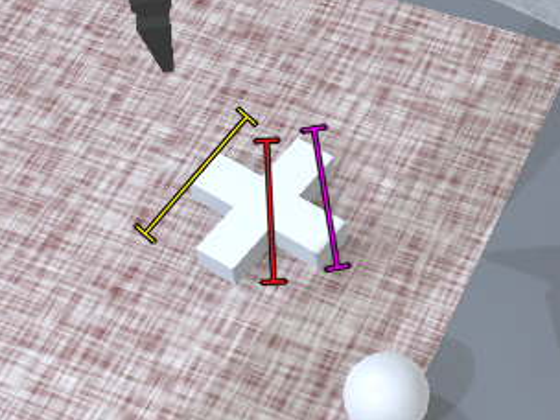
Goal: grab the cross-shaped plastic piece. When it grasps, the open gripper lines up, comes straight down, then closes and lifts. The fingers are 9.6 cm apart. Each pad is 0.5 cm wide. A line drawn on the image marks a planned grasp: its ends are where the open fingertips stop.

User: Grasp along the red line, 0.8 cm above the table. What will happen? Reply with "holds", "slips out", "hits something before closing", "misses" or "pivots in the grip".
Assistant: holds
